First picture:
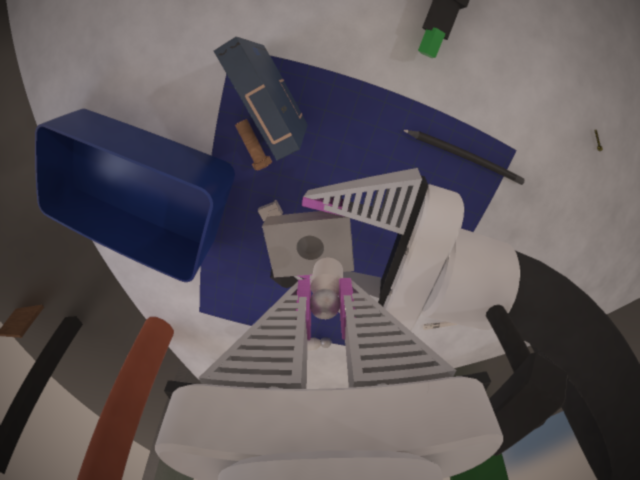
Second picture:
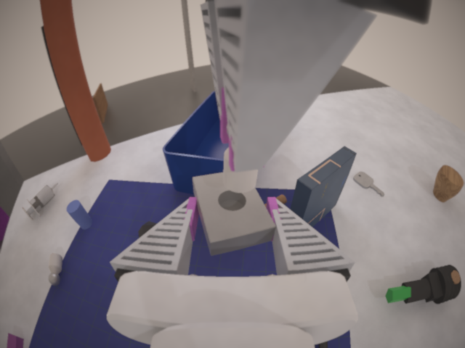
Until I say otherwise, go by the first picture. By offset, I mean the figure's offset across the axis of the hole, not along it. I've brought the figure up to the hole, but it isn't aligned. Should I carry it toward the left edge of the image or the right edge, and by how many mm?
The left edge, 12.2 mm
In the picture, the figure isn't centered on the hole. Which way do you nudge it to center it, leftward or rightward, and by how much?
Leftward, 12.2 mm
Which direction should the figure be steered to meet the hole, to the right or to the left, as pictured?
It should be steered to the left.
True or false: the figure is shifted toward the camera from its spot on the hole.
True
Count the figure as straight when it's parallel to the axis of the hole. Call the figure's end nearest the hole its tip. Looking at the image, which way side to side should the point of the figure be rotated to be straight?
Left
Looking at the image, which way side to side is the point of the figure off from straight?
Right
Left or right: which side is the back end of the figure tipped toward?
Left
